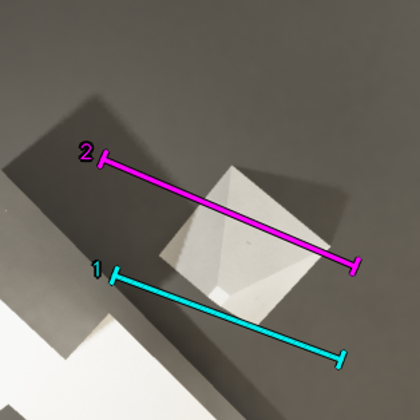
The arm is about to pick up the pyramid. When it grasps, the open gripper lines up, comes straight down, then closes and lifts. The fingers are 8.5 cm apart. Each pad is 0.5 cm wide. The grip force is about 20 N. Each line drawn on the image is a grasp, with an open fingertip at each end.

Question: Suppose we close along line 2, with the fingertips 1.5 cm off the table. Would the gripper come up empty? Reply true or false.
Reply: true
